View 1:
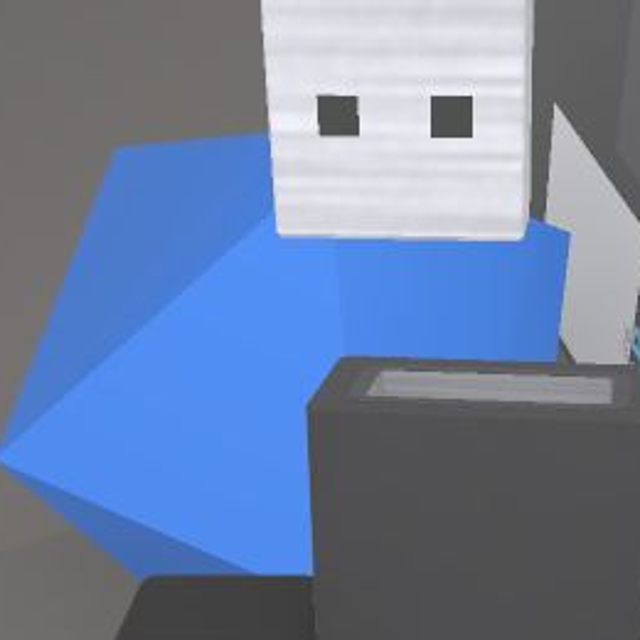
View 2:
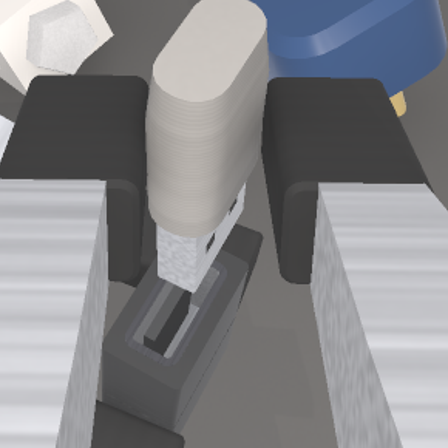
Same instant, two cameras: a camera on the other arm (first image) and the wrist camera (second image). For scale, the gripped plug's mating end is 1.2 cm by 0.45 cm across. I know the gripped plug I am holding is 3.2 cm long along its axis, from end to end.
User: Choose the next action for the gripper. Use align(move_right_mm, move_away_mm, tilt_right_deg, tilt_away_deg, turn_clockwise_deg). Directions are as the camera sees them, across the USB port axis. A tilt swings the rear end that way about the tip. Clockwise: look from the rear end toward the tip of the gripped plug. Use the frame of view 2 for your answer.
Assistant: align(-1.6, -4.1, 3, -1, 0)

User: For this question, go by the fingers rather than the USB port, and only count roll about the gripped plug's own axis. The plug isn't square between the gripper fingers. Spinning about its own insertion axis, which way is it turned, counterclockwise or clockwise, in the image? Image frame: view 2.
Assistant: clockwise

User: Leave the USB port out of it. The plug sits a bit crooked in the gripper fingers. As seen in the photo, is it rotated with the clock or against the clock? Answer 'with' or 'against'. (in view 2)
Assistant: with
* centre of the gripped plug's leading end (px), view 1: (404, 228)
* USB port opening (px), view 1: (491, 387)
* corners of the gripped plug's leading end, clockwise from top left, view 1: (294, 215), (530, 219), (523, 243), (275, 238)
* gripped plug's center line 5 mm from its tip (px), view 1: (402, 122)
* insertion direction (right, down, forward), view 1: [0.00, 0.89, 0.45]
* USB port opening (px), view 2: (177, 304)
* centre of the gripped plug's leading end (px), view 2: (201, 242)
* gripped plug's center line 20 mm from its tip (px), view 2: (206, 132)
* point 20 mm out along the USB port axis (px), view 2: (189, 216)
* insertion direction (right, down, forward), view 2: [-0.05, 0.58, 0.81]
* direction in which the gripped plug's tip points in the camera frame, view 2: [0.00, 0.61, 0.79]
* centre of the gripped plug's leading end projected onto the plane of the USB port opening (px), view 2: (195, 274)
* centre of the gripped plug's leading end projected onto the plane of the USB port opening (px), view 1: (406, 383)

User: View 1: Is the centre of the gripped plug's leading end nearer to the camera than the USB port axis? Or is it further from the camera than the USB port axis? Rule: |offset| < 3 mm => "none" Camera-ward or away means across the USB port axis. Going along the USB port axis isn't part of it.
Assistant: none

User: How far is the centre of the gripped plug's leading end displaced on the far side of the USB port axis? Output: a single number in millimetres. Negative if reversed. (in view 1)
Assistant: 0.6
